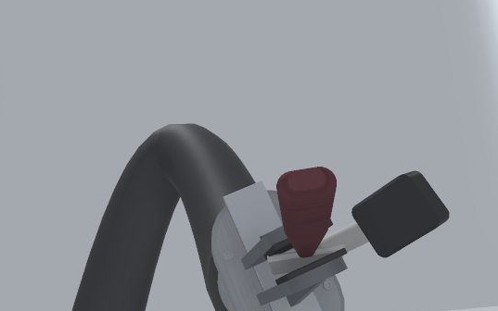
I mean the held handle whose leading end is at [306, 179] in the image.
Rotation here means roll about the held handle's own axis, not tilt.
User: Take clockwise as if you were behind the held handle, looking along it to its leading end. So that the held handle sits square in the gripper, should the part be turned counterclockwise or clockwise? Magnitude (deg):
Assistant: 16 degrees clockwise

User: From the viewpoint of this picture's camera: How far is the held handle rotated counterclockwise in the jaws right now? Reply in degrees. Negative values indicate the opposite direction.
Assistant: -16

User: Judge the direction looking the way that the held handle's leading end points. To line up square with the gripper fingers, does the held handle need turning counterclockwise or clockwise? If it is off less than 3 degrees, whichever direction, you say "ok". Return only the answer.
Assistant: Clockwise

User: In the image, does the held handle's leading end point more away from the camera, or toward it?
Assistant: Toward

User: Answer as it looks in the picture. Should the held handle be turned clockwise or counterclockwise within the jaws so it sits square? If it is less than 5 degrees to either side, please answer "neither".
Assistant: Counterclockwise
